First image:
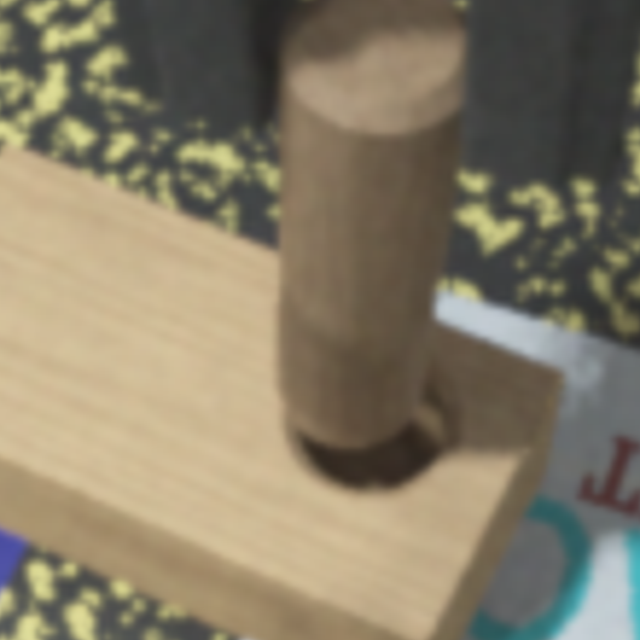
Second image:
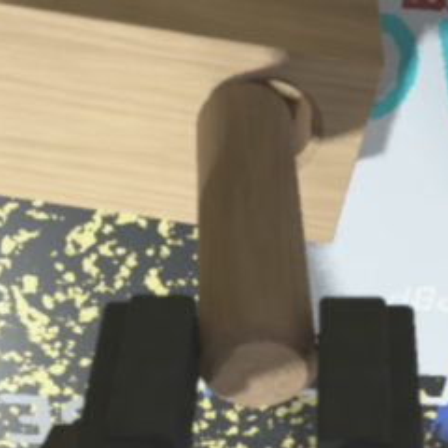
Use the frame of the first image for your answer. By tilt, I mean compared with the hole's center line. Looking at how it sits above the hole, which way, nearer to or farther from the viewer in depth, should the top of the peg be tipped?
Away from the viewer

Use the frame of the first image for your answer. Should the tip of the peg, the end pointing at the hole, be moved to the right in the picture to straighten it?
Yes

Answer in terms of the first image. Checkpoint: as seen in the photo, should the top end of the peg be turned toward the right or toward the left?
left

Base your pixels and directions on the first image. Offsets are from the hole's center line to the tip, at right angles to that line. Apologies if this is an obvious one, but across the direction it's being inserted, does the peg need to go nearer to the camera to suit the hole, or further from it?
nearer

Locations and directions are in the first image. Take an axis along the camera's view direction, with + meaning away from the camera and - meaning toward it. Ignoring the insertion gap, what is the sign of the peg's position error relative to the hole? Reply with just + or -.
+

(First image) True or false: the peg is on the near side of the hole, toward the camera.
False

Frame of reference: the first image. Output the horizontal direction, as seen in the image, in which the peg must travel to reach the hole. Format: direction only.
right

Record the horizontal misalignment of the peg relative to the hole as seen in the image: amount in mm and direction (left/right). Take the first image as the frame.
3.1 mm left
